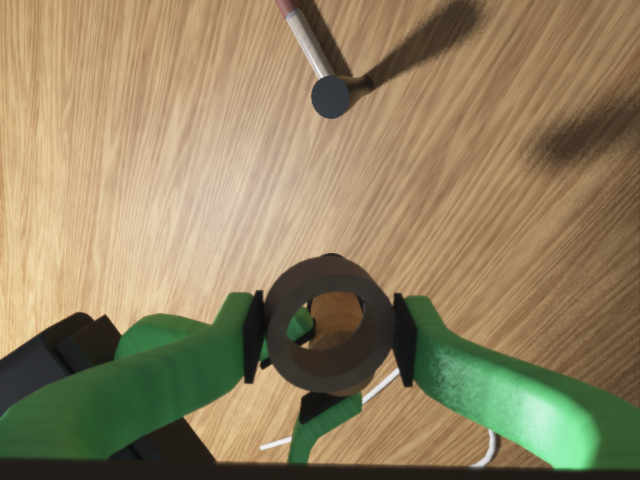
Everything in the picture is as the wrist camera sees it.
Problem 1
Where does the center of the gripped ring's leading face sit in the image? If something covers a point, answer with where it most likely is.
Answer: (322, 311)
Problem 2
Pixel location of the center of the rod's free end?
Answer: (342, 363)
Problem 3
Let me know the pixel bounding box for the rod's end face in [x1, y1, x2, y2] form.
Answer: [307, 330, 376, 396]
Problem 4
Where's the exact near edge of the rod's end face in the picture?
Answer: (339, 330)
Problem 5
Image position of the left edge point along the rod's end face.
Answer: (307, 366)
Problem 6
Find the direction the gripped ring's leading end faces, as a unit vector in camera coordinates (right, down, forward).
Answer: [-0.21, -0.30, 0.93]
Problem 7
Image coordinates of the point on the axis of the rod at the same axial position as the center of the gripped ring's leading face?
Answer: (343, 376)
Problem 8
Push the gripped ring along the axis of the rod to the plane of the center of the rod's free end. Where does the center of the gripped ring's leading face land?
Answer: (322, 303)
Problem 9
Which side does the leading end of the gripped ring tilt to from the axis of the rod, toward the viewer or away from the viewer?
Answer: Toward
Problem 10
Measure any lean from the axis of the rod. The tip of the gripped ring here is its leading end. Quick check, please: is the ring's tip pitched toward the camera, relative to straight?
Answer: Yes
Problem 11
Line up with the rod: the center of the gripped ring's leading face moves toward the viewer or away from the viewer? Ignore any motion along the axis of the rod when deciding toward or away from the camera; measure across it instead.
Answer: Away
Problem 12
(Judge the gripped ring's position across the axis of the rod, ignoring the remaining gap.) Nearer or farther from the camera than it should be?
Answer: nearer
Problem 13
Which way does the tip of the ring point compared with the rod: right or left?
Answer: Left
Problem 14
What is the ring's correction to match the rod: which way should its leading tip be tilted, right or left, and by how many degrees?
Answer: Right, 11 degrees
